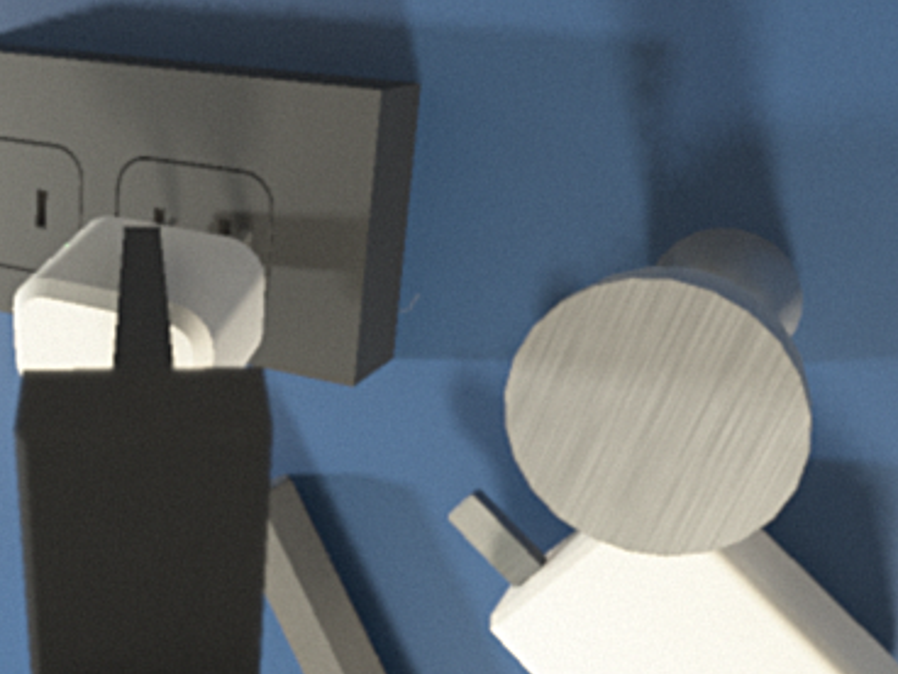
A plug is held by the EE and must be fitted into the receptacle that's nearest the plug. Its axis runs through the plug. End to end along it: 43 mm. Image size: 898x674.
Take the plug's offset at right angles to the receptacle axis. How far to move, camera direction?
4.4 mm away from the camera.
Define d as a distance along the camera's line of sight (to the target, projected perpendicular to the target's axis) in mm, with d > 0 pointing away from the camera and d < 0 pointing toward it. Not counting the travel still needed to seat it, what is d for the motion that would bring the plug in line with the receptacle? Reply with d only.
4.4
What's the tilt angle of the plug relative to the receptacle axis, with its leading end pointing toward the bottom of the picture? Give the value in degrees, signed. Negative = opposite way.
-15.4
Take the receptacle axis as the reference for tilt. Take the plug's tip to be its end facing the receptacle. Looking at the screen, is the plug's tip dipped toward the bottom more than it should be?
No
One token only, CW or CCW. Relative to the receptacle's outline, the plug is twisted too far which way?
CW
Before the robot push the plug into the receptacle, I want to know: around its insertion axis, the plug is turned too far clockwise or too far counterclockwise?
Too far clockwise
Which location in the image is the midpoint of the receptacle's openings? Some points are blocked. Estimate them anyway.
(190, 233)
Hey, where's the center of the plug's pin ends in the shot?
(211, 240)
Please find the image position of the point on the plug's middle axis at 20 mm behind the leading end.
(166, 292)
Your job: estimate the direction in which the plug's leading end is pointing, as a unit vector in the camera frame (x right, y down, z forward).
[0.38, -0.45, 0.81]
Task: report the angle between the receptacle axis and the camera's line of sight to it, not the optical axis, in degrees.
30.1 degrees
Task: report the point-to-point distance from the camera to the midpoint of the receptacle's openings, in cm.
22.0 cm
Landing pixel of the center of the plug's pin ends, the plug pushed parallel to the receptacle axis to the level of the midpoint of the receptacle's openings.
(215, 238)
